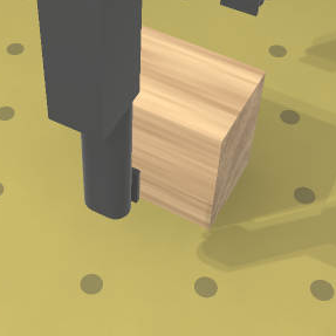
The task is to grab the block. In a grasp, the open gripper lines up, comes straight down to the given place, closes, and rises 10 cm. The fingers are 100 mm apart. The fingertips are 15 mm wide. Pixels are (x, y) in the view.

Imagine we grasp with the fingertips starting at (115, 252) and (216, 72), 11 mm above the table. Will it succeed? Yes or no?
Yes
